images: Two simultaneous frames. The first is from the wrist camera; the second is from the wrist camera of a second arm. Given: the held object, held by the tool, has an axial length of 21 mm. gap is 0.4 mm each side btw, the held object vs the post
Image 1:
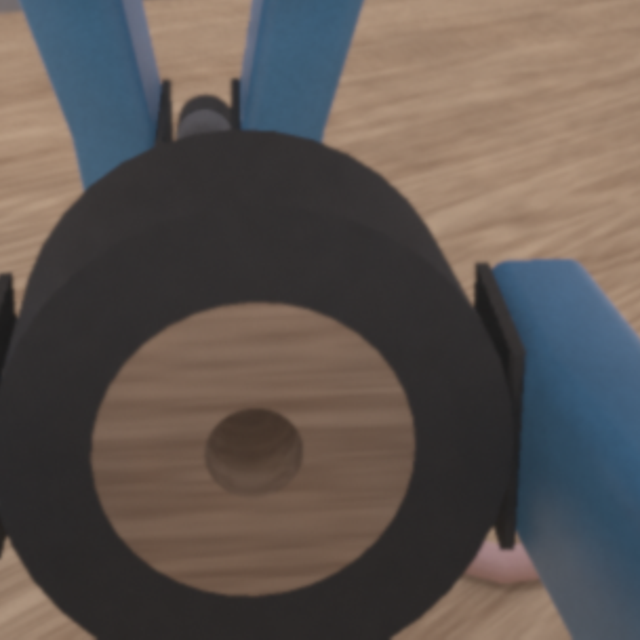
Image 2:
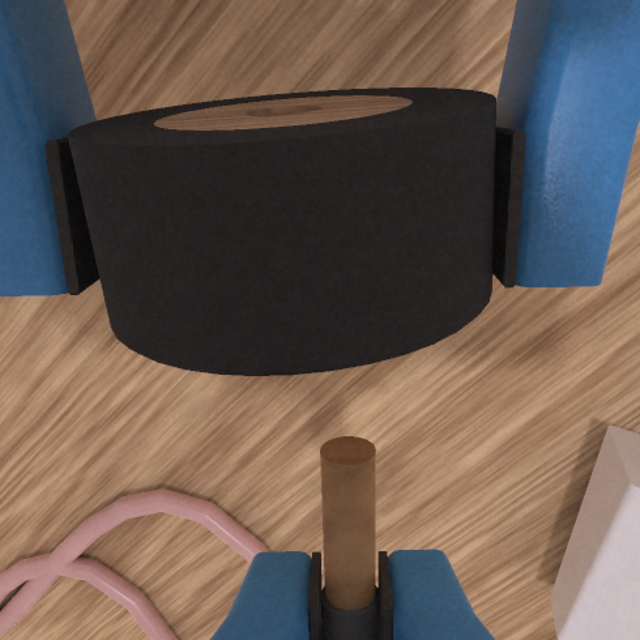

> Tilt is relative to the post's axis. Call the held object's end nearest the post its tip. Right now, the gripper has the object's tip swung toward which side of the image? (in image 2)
Right

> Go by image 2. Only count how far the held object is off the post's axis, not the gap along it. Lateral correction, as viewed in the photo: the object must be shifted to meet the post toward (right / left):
Right

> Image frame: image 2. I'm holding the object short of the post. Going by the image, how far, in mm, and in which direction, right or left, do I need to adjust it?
5.2 mm, right

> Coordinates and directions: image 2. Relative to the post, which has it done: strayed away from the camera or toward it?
toward

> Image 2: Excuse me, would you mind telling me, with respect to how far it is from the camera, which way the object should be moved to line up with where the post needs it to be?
Farther from the camera

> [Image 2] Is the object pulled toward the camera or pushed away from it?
pulled
